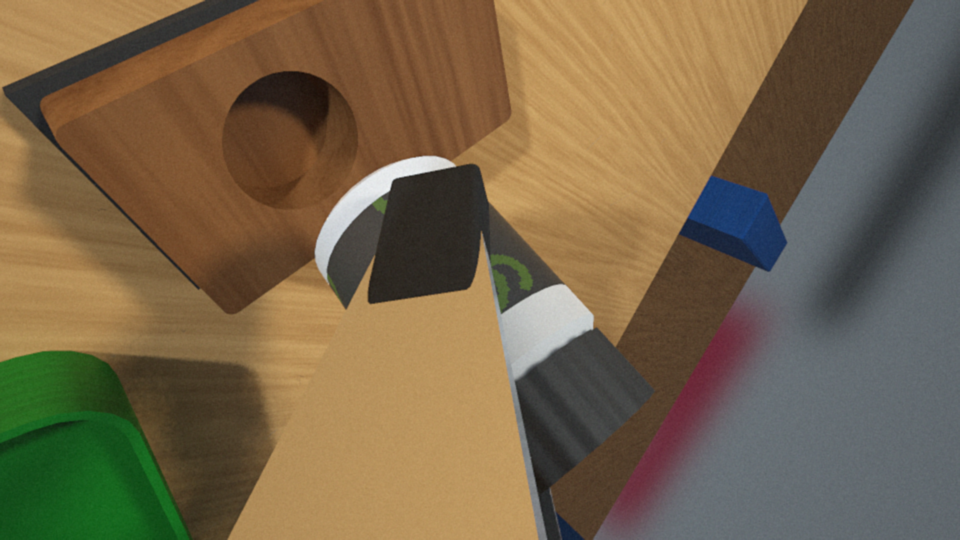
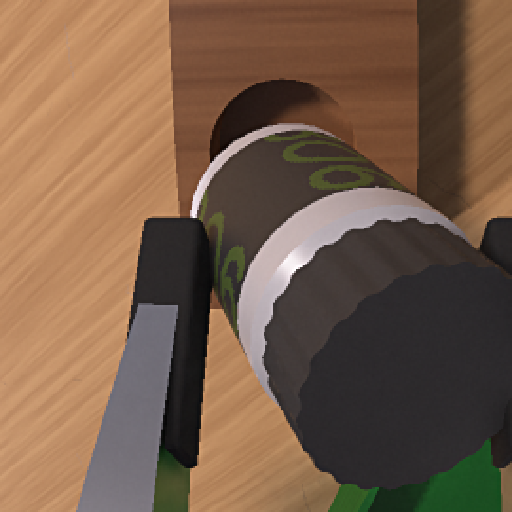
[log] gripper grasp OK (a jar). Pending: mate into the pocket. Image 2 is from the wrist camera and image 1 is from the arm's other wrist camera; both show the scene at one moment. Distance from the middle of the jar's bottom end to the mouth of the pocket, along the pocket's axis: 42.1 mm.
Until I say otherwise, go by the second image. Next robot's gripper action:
Tilt the jar's back end 20.1 degrees left and 7.3 degrees up in the image, pivoting on its leading end. Shift the jar 1.2 mm left and 2.2 mm up in the image. Then push it straight in.
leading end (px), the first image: (389,218)
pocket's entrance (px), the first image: (296,144)
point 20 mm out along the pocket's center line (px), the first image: (337,170)
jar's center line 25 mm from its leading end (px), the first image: (467,317)
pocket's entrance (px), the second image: (283,153)
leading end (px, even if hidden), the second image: (280,211)
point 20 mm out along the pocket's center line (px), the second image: (278,171)
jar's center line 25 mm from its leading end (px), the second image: (334,276)
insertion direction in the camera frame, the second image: [-0.04, -0.23, 0.97]
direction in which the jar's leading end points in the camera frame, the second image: [-0.38, -0.33, 0.86]
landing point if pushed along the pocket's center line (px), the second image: (288,162)
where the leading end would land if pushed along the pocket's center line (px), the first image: (291,153)
